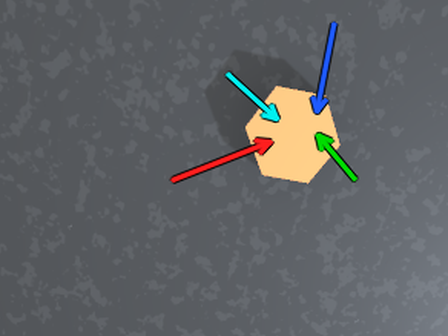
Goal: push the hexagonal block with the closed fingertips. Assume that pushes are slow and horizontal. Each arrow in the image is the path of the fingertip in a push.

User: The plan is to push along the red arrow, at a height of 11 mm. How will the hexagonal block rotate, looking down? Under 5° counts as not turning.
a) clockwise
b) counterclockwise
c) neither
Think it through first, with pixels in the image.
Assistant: The push goes from (173, 179) to (270, 142).
In the image, it goes mostly right.
The center of mass is at (292, 134).
The push's line passes through the center of mass.
Pushing right, through the center of mass, slides it with almost no turn.
Answer: c
